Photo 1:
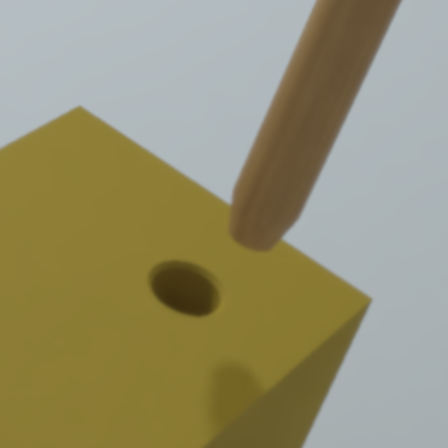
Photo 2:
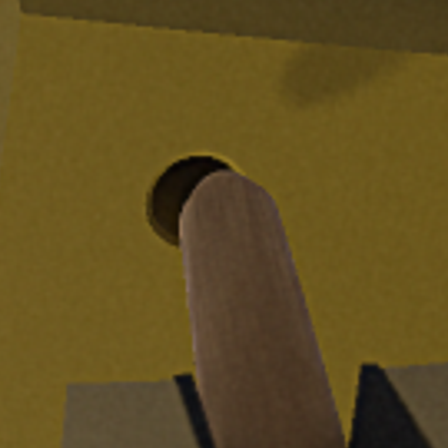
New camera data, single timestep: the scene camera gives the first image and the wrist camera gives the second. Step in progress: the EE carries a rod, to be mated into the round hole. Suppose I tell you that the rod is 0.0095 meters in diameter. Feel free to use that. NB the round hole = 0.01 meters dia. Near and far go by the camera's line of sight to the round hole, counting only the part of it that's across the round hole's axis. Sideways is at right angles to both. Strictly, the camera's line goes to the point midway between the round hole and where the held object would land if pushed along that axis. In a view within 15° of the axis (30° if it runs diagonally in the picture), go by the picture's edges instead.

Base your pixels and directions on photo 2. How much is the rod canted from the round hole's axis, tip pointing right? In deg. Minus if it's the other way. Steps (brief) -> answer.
Tip at (224, 201)
30 mm back along its center line: (255, 350)
If it were straight, that would be at (299, 354)
The difference has a component of 38.2 px left
At about 13.11 px/mm, that's 38.2 / 13.11 = 2.9 mm
Its back end leans asin(2.9 / 30) = 6° that way, so its tip points right
Answer: 6

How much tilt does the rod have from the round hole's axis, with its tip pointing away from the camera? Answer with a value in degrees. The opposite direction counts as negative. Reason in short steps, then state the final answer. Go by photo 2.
If it were straight, the rod would be seen about 26° from end-on
It's seen about 23° from end-on
Its back end leans 26 - 23 = 3° closer to the camera, so its tip points farther from the camera
Answer: 3

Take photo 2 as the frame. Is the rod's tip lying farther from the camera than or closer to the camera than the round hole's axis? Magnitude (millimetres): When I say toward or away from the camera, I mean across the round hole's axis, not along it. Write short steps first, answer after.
Photo 2: tip at (224, 201), round hole at (198, 201)
Photo 1: tip at (250, 237), round hole at (187, 288)
Let g be the gap along the axis, d the offset away from photo 2's camera, and s the offset to the right in photo 2
s ≈ 2.4 mm
In photo 2 it looks 1.1 mm out along the axis: 0.44 g + 0.9 d - 0.02 s = 1.1
In photo 1 it looks 9.4 mm out along the axis: 0.79 g - 0.12 d - 0.61 s = 9.4
Solving: g = 13.0 mm, d = -5.1 mm
Answer: 5.1 mm closer

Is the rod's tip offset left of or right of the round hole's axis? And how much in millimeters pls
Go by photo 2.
2.4 mm right
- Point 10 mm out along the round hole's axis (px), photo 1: (208, 233)
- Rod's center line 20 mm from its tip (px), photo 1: (307, 112)
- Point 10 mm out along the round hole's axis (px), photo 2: (215, 240)
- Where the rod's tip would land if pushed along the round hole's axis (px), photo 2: (200, 152)
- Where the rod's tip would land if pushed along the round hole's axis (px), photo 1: (222, 308)

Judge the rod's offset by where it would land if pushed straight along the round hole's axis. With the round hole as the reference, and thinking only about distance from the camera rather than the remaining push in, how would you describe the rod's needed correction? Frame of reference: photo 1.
Further from the camera

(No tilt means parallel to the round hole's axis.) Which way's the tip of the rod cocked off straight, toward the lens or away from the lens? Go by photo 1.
Toward
